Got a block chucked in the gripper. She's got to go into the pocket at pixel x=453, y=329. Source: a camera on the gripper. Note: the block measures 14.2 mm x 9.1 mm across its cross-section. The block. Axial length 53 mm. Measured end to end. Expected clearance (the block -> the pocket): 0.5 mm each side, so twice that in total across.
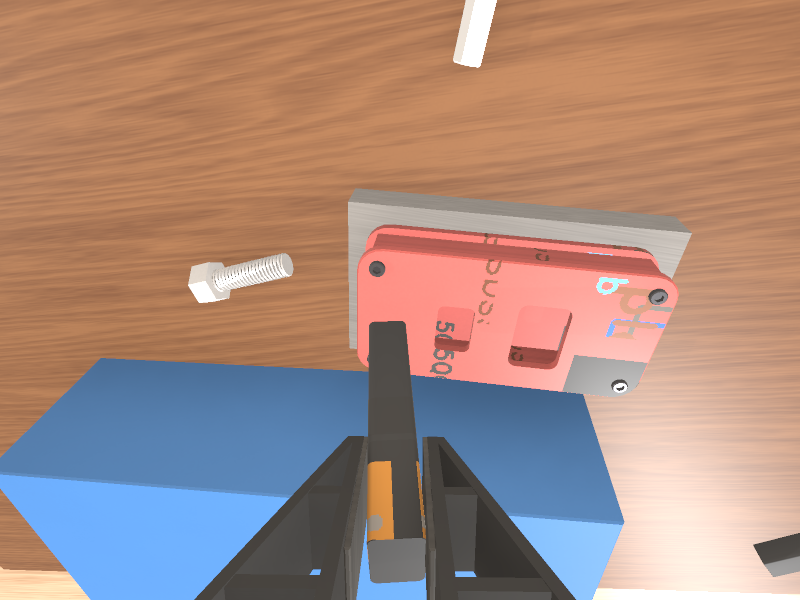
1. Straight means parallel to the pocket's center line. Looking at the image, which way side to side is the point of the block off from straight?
Left

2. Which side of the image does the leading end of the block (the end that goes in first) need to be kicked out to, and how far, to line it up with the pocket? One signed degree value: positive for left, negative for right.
-8.9°

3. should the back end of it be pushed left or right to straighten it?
left

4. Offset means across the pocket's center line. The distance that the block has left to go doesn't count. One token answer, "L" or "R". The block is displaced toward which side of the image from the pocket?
L

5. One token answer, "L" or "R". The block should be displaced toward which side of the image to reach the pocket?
R

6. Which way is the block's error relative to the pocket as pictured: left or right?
Left

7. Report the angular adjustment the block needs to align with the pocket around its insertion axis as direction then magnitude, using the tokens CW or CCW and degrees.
CW 3.6

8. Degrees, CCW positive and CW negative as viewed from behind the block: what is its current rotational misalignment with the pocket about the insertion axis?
3.6°

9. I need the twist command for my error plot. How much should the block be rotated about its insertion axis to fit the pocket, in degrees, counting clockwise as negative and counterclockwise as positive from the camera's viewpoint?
-3.6°

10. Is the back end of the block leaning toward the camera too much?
No

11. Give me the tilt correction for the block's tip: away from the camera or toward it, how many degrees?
Away from the camera, 1.8°

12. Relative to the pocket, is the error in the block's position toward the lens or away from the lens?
Toward the lens

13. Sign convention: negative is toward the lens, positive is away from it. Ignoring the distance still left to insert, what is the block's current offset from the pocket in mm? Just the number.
-4
